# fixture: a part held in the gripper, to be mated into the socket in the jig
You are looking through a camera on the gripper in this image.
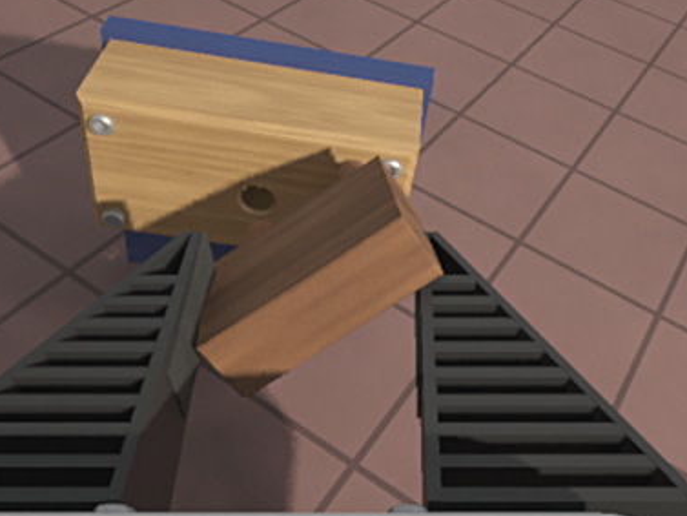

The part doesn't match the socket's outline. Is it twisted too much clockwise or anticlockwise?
anticlockwise
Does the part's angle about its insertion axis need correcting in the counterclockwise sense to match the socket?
No.
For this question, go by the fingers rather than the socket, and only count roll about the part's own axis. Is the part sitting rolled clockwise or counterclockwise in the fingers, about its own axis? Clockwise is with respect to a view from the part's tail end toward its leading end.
counterclockwise
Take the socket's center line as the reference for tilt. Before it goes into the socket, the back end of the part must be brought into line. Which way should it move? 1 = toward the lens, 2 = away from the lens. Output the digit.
2
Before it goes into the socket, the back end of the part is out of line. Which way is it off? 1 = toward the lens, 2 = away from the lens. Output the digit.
1
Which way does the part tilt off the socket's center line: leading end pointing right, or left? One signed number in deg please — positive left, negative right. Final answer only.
7
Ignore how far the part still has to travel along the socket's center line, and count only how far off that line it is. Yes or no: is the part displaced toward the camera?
Yes
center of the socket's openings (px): (309, 208)
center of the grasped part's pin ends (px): (307, 202)
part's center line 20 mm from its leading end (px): (312, 244)
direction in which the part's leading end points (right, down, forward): [-0.16, -0.39, 0.91]
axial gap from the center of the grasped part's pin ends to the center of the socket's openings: 5 mm
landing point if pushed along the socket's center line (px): (310, 187)
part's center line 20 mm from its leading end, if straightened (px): (293, 271)
